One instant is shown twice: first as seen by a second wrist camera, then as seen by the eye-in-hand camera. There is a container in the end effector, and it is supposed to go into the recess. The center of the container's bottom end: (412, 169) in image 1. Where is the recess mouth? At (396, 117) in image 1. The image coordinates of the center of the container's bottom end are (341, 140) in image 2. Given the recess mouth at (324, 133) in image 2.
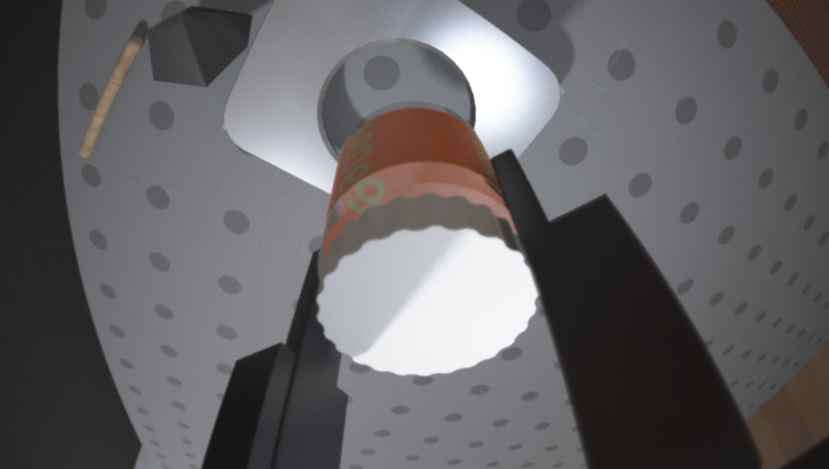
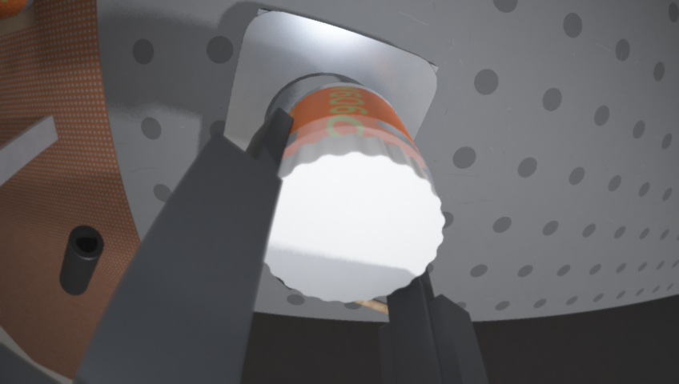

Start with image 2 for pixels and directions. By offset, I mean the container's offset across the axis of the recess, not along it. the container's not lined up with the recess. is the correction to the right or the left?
to the left

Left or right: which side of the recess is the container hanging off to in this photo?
right

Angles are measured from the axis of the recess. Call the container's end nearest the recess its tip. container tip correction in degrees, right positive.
2

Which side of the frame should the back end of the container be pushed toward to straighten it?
Left

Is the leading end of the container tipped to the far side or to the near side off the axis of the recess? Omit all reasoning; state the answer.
Far side

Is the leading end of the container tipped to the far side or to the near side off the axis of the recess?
Far side

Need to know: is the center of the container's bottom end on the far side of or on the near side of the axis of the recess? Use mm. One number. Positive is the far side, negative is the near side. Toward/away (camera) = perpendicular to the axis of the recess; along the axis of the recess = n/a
-9.0

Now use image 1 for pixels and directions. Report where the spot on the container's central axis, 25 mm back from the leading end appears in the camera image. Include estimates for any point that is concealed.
(416, 206)

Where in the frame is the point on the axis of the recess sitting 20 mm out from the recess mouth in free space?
(396, 134)

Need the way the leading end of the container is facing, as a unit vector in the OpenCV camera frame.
[-0.06, -0.61, 0.79]

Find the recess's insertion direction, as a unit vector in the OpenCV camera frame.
[-0.03, -0.58, 0.81]

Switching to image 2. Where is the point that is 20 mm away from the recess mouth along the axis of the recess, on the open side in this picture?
(322, 149)

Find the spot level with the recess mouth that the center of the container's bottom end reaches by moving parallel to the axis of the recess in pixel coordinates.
(341, 118)

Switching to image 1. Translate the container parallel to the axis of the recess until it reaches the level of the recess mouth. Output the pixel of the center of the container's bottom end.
(410, 141)
